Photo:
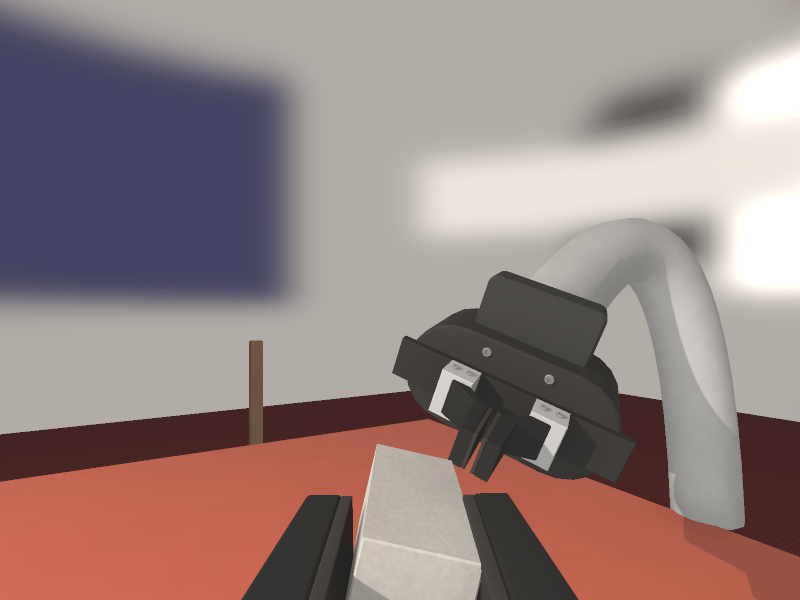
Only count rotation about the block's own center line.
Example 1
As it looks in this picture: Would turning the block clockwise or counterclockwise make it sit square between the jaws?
counterclockwise
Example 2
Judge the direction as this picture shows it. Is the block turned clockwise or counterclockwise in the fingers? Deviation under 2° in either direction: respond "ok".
clockwise
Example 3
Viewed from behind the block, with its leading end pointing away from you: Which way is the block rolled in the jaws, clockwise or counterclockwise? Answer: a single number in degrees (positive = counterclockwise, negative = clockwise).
-14
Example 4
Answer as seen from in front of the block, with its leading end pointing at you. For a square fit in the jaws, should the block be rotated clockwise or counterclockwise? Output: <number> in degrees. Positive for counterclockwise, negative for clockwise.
-14
